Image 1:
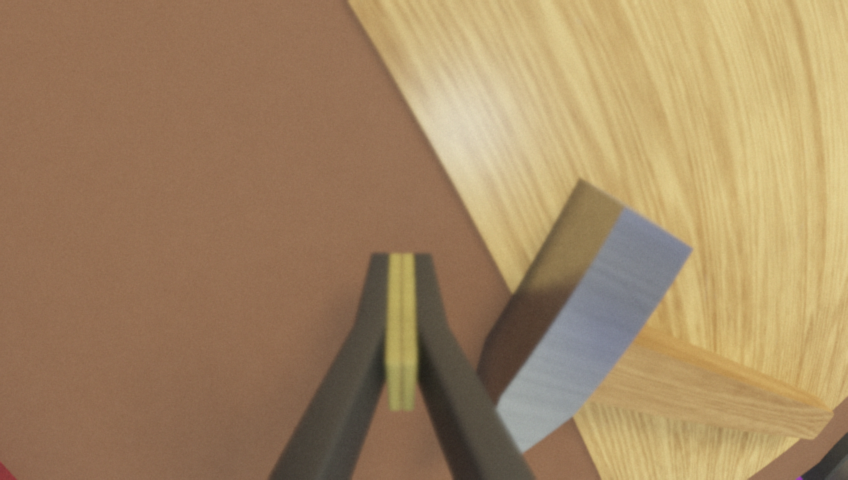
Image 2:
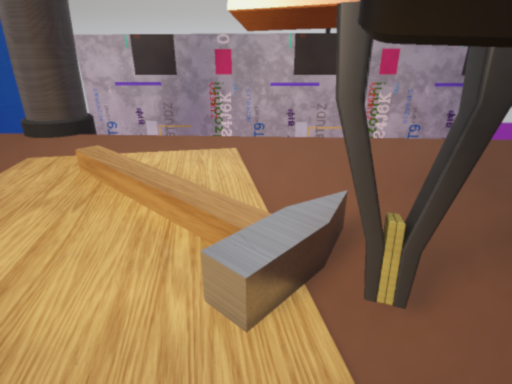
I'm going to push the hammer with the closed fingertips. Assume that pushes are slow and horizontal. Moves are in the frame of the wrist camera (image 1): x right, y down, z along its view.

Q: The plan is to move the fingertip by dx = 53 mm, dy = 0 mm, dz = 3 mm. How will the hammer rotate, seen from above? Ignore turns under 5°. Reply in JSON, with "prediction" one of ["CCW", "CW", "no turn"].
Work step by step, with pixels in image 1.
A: The push goes from (401, 281) to (610, 277).
In image 1, it goes mostly right.
The center of mass is at (601, 350).
The push's line passes above the center of mass.
Pushing right, above the center of mass, turns it clockwise.
Answer: {"prediction": "CW"}

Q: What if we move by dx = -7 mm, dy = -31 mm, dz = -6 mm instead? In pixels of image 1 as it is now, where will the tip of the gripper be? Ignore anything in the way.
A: (368, 144)

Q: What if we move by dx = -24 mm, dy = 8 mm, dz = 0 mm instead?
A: (301, 311)
